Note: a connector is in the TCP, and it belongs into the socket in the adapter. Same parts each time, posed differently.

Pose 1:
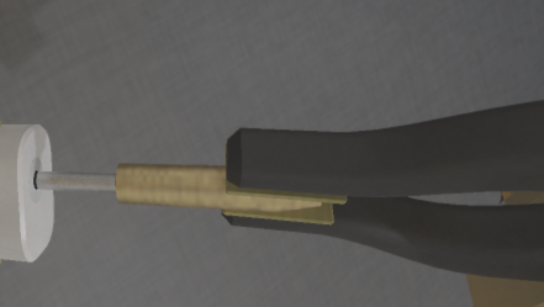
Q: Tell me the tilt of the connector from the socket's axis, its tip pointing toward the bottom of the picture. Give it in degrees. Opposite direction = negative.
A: +0.2
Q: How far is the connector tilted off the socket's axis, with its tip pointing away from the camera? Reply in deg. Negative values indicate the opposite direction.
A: +0.5
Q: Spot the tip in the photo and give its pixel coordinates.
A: (36, 180)
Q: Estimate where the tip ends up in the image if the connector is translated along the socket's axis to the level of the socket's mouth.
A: (36, 180)

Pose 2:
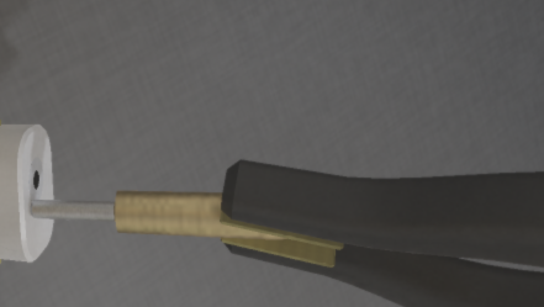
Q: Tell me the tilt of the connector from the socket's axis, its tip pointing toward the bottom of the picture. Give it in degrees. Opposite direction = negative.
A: +1.7
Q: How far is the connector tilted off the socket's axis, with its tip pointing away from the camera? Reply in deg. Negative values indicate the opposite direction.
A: -2.3
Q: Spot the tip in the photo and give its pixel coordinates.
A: (32, 208)
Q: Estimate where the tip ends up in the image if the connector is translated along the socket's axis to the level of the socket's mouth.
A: (31, 208)

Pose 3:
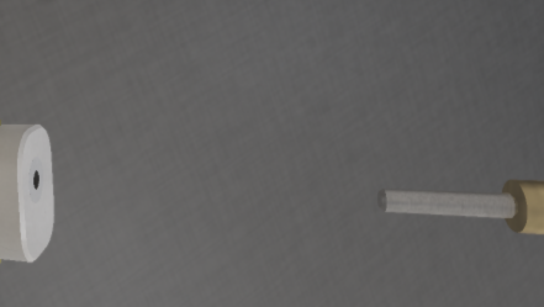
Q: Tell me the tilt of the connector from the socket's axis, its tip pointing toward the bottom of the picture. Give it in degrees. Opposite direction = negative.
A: 0.0
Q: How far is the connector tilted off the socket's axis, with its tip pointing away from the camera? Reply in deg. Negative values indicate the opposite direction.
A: 0.0
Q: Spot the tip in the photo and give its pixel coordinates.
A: (379, 199)
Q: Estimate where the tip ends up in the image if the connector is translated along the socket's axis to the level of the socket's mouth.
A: (34, 184)

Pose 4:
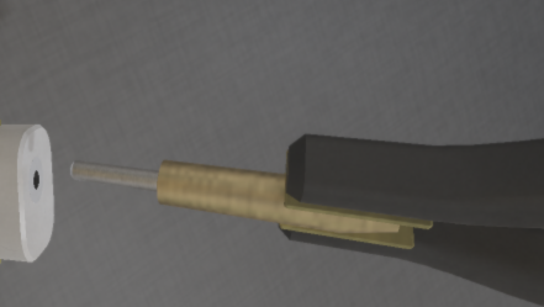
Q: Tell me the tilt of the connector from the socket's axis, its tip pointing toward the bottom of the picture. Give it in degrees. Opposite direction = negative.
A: -5.6
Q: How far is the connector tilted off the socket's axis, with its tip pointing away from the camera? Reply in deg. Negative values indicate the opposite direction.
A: +6.7
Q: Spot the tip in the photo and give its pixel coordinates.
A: (72, 169)
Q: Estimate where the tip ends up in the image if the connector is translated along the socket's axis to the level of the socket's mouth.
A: (28, 167)

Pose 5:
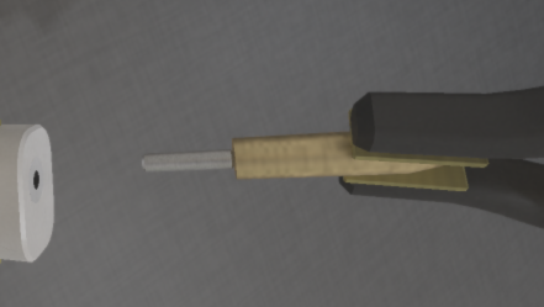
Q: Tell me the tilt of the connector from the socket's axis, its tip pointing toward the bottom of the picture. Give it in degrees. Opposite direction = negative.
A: +4.4
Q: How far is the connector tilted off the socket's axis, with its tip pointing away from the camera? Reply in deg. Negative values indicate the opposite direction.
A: -1.9
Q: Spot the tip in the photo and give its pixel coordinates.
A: (142, 162)
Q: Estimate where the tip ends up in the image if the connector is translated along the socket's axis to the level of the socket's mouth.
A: (43, 160)

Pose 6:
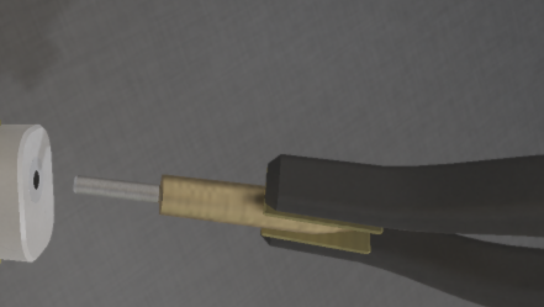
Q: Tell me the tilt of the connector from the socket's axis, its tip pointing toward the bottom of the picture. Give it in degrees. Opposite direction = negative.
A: -4.3
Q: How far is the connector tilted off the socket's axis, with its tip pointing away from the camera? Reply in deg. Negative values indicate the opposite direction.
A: -10.8
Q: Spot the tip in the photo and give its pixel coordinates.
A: (74, 183)
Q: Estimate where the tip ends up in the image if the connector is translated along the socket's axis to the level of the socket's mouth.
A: (37, 182)
